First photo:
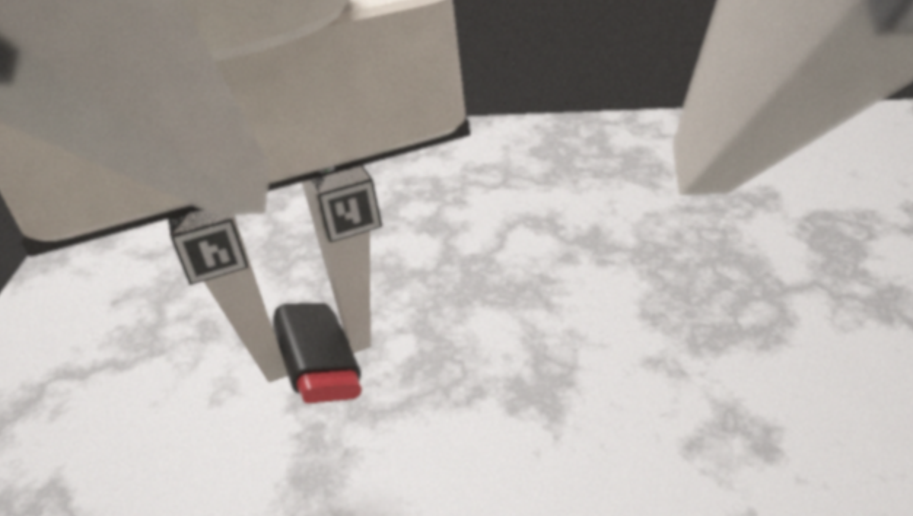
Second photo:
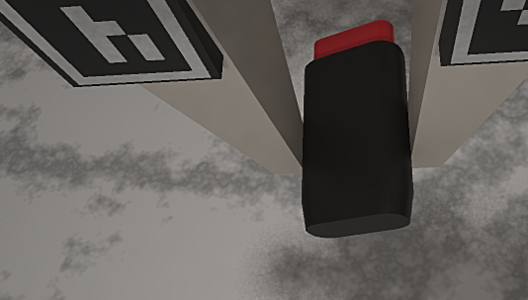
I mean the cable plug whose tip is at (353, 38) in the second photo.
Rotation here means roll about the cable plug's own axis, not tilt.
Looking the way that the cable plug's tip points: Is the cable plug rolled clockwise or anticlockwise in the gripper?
Anticlockwise
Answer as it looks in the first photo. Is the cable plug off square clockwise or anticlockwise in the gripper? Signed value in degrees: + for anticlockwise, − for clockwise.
-20
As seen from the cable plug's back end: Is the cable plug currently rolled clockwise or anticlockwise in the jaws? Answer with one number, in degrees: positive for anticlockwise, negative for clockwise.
20
